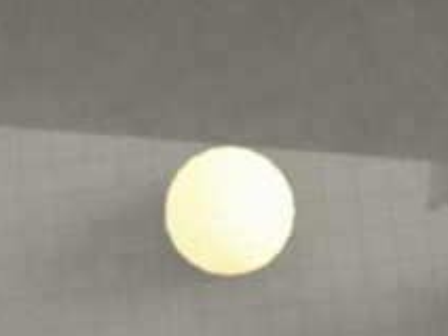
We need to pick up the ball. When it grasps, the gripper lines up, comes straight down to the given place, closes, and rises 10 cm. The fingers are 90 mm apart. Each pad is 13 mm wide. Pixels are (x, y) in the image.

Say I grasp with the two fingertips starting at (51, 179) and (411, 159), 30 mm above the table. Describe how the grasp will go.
It slips out of the fingers as they lift.
